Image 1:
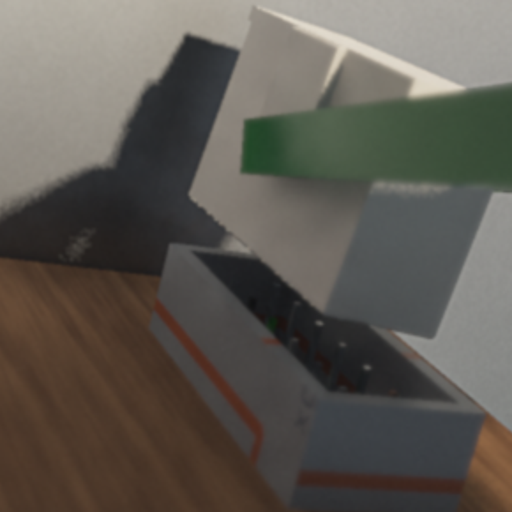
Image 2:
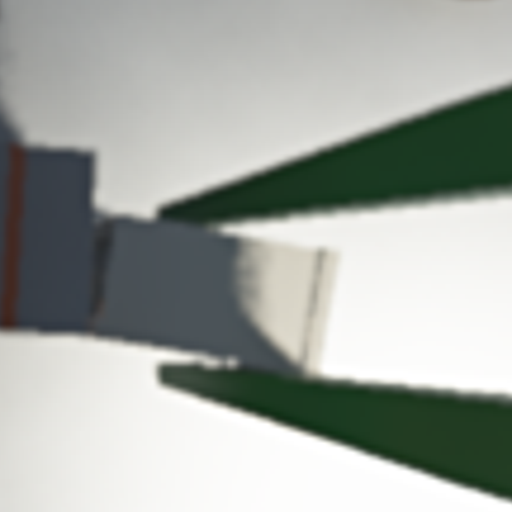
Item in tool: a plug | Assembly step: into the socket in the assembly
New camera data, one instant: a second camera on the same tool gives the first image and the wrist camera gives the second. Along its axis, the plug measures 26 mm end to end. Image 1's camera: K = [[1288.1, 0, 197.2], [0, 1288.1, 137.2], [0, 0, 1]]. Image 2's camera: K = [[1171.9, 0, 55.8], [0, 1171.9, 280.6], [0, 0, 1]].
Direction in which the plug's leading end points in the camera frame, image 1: [-0.34, 0.93, 0.15]
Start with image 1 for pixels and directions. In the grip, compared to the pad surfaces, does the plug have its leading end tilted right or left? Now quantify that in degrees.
Left, 10 degrees
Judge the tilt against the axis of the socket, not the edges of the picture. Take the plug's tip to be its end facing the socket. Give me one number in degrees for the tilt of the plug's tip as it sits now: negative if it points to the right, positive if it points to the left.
+5°
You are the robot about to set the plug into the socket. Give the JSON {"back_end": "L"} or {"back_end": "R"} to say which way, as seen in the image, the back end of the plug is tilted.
{"back_end": "R"}
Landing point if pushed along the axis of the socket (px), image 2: x=53, y=276
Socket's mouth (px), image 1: x=310, y=318
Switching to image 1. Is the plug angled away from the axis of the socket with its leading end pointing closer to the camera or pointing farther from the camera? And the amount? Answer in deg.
Closer, 3 degrees
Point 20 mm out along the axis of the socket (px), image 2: x=227, y=267
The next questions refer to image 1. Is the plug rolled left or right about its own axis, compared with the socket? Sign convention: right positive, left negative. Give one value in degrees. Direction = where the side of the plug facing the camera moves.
1
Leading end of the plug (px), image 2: x=80, y=278
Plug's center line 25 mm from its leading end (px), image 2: x=268, y=311
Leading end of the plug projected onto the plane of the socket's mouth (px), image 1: x=291, y=289
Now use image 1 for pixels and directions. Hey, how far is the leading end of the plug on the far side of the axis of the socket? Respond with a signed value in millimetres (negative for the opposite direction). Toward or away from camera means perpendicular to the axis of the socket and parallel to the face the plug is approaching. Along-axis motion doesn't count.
9.3
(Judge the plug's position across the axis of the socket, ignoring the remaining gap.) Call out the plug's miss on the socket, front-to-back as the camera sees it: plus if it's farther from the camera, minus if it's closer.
+9.3 mm
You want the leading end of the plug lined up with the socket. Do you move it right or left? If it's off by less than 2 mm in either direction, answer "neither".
Right
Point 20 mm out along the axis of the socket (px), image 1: x=357, y=149
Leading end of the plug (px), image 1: x=299, y=262
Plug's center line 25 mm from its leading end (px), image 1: x=374, y=64
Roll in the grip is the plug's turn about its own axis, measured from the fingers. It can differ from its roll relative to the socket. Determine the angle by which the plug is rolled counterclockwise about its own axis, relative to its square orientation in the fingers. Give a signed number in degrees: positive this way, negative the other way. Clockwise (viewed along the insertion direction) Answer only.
0
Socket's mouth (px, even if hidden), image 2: x=64, y=256
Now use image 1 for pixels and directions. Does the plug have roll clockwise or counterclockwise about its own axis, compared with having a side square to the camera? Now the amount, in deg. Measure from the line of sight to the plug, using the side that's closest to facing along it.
Counterclockwise, 32 degrees
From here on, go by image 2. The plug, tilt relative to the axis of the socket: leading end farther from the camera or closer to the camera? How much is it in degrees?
0 degrees
